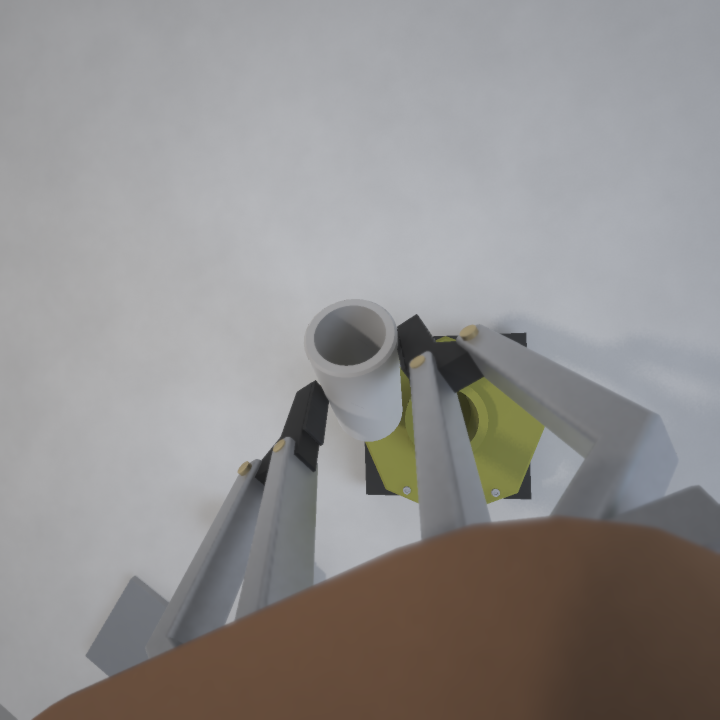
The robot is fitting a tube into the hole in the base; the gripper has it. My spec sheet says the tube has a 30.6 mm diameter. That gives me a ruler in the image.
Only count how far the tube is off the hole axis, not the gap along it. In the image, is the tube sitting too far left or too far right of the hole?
Left

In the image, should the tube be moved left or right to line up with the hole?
Right

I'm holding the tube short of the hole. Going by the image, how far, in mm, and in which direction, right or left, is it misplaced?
36.1 mm, left

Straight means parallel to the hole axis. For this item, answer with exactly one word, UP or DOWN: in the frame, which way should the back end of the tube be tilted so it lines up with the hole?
DOWN

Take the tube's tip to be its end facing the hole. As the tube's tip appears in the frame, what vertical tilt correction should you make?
Tip tilted up

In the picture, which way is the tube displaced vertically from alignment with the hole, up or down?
Up
